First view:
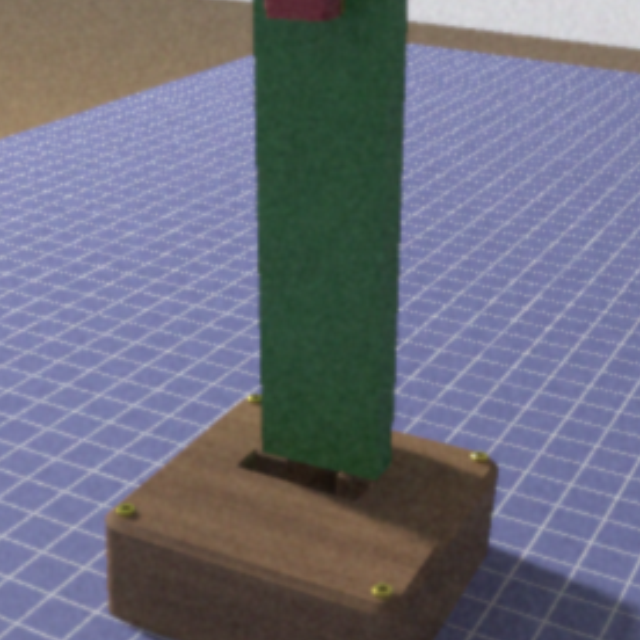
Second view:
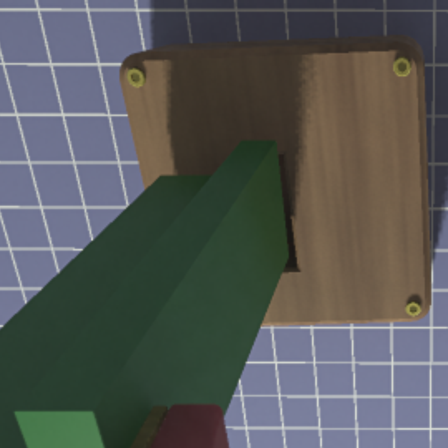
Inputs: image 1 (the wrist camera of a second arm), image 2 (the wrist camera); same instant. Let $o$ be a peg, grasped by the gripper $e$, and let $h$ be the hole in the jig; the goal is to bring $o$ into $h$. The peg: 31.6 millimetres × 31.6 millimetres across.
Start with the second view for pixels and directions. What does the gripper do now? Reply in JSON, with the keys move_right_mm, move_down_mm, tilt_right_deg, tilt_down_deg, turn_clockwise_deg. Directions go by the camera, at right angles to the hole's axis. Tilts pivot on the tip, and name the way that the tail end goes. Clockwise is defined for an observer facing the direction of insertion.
{"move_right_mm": 0.3, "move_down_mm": 5.9, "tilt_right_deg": 0, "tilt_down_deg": -3, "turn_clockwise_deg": -2}
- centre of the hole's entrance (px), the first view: (322, 454)
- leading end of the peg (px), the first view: (345, 439)
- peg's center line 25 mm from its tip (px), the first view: (346, 350)
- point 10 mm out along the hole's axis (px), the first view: (325, 421)
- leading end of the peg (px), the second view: (224, 201)
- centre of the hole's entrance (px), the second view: (233, 216)
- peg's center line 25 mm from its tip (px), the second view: (200, 234)
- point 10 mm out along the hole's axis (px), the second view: (224, 226)
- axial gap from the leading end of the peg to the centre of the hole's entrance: 6.1 mm
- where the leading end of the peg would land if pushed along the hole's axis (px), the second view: (229, 195)
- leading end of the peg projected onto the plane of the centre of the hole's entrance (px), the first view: (343, 460)
